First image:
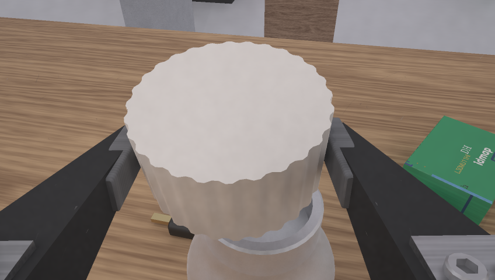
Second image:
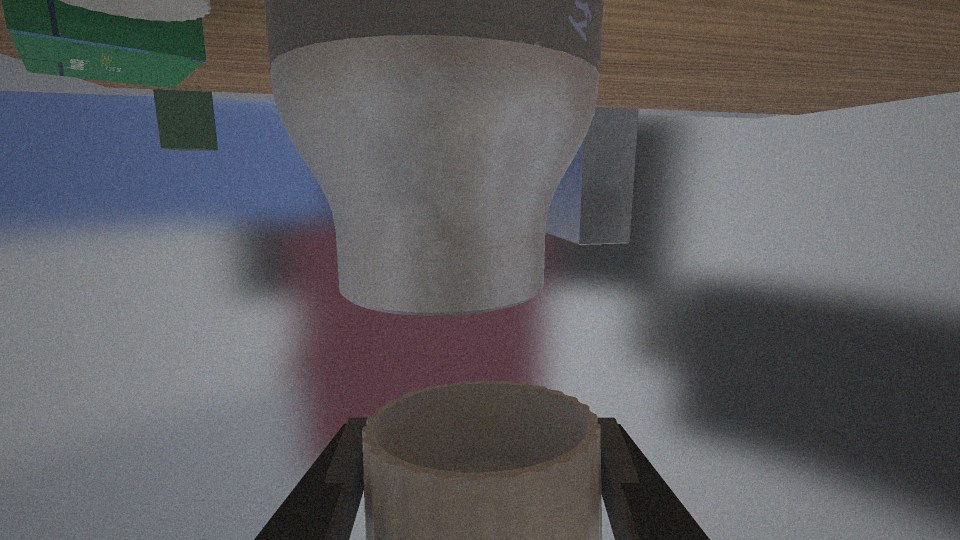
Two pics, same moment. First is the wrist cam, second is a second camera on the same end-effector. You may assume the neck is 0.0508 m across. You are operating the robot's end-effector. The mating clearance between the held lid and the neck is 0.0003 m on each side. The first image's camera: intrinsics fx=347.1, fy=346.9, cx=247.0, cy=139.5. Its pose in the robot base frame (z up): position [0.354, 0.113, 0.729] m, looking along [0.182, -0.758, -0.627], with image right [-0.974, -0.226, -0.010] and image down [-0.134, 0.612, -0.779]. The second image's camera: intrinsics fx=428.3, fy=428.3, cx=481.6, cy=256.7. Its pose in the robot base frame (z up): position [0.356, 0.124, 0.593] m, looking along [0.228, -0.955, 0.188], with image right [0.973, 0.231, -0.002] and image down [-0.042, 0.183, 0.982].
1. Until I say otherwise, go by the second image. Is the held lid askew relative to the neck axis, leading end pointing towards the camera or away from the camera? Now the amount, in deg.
away, 9°
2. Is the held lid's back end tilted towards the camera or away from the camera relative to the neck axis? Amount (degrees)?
towards, 9°
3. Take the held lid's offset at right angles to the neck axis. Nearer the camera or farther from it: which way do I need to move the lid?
Farther from it.
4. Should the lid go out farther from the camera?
Yes
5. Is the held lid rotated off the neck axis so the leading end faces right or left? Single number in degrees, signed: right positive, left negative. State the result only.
-1
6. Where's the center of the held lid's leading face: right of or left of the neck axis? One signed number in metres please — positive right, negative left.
0.009
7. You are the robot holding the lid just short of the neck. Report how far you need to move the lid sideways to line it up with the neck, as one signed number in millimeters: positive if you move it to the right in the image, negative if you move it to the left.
-9 mm
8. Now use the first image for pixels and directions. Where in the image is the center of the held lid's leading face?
(235, 161)
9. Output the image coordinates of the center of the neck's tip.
(261, 199)
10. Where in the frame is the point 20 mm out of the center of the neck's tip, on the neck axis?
(262, 163)
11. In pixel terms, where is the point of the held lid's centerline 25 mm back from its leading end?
(229, 106)
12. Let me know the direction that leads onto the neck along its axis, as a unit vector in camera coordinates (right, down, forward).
[0.01, 0.78, 0.63]
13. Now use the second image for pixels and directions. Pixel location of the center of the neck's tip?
(443, 285)
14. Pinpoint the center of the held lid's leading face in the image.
(481, 416)
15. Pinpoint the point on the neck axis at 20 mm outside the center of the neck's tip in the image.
(444, 358)
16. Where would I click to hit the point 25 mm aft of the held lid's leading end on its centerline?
(483, 516)
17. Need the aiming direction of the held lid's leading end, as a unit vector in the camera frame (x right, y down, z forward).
[-0.02, -1.00, -0.03]
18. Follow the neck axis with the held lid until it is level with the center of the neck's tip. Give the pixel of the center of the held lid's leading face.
(481, 296)
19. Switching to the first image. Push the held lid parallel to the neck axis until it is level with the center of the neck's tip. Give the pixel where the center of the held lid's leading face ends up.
(237, 219)
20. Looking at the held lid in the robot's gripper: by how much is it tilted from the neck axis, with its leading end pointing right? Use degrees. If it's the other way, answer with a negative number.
1
